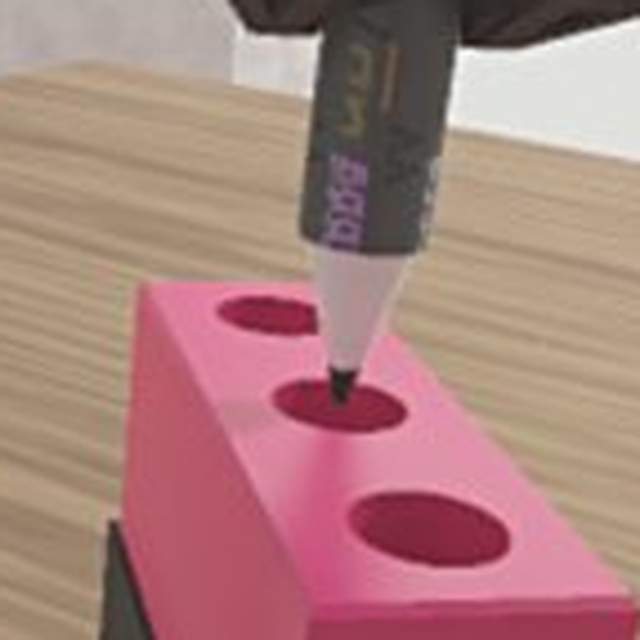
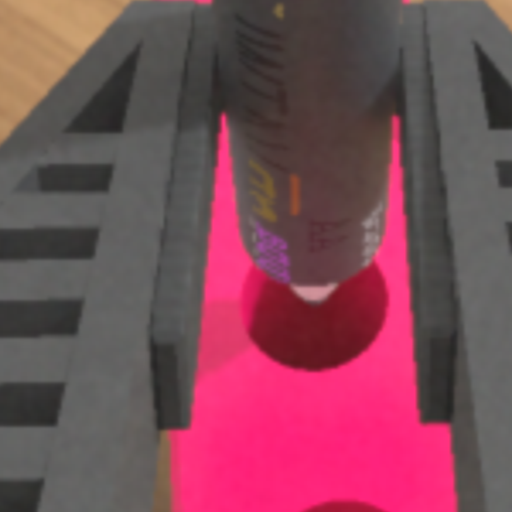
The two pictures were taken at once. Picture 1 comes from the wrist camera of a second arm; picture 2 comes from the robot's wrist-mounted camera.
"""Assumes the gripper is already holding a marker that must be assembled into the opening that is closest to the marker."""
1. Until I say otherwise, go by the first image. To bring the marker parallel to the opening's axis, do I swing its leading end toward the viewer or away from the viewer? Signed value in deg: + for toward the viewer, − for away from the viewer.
0
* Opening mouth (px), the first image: [339, 404]
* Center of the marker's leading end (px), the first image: [339, 403]
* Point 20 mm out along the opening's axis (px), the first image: [362, 227]
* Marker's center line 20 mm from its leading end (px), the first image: [363, 225]
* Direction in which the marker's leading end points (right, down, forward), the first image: [-0.08, 0.93, 0.35]
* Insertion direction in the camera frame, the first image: [-0.07, 0.93, 0.35]
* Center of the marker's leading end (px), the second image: [314, 299]
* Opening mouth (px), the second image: [314, 300]
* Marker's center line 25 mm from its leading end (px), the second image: [312, 186]
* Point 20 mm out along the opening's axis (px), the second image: [311, 212]
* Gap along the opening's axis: 0.2 mm
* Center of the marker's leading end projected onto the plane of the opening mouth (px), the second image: [314, 300]
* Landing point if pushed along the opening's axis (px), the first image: [339, 404]
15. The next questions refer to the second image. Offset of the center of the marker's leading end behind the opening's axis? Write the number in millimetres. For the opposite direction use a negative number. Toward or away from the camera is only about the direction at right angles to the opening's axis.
0.0
